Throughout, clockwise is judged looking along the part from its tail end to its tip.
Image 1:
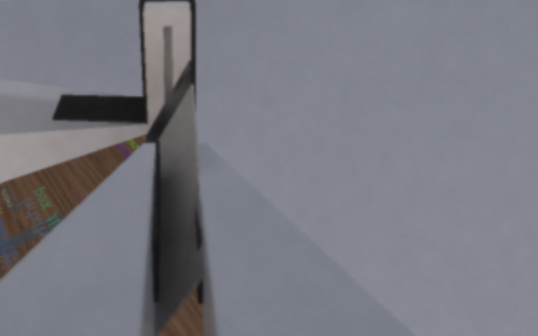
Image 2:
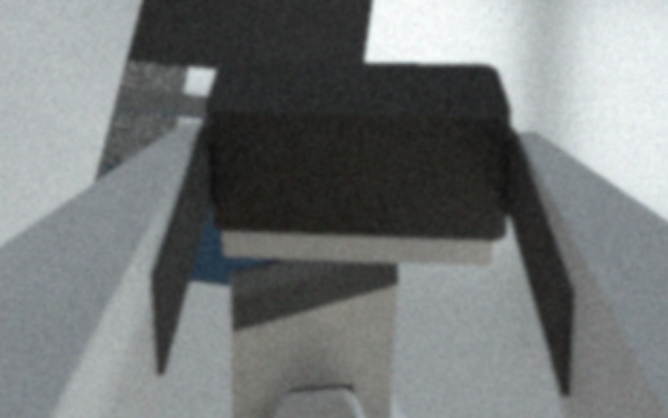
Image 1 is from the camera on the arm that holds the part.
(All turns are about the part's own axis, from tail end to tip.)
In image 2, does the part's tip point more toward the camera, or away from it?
Toward
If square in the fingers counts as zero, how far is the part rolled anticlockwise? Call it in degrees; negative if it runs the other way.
-26
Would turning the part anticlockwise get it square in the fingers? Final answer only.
Yes
